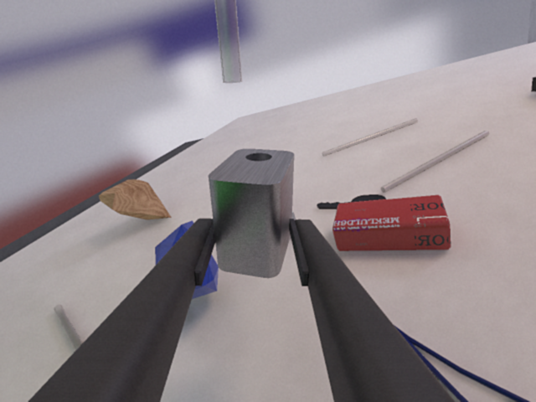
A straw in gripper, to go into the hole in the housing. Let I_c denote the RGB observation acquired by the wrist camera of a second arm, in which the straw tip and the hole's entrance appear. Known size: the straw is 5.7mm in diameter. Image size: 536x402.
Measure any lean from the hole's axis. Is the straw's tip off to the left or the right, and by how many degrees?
The right, 2°
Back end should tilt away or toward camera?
toward
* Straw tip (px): [232, 82]
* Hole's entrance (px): [258, 156]
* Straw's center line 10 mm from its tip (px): [229, 44]
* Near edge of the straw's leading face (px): [232, 80]
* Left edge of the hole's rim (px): [245, 157]
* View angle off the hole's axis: 72°
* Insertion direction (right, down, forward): [0.01, 0.90, 0.44]
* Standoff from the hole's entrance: 23.3 mm
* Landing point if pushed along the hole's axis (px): [237, 158]
